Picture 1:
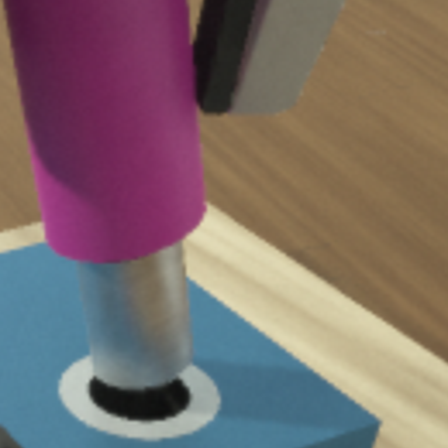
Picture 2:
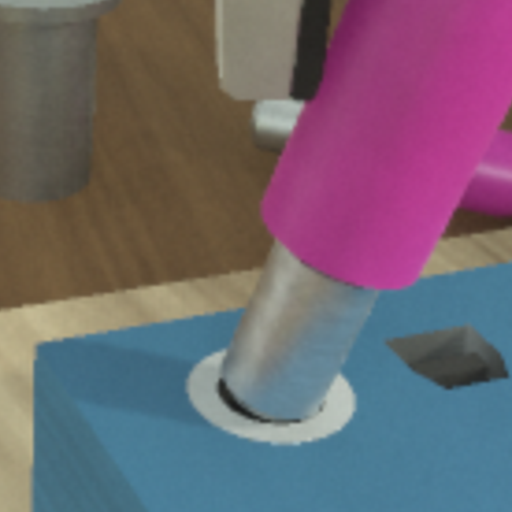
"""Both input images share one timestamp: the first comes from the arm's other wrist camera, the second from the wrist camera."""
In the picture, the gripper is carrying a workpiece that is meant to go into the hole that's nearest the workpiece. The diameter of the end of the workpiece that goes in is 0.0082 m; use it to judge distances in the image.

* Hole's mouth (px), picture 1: [138, 392]
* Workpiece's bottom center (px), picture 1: [144, 371]
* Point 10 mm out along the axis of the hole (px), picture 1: [157, 284]
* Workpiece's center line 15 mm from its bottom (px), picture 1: [122, 208]
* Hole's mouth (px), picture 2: [271, 392]
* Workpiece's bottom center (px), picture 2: [265, 396]
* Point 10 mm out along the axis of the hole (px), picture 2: [289, 276]
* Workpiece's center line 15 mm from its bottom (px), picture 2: [347, 224]
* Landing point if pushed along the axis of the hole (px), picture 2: [263, 406]
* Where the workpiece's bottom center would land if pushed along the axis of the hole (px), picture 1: [142, 379]

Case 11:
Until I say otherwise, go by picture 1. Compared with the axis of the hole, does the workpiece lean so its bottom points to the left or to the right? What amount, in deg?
14° right

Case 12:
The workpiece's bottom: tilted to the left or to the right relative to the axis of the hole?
Right

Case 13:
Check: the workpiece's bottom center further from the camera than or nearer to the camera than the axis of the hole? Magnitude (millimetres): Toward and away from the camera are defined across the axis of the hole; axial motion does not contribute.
2.0 mm further

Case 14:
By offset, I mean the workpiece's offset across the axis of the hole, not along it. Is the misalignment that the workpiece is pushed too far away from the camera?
Yes
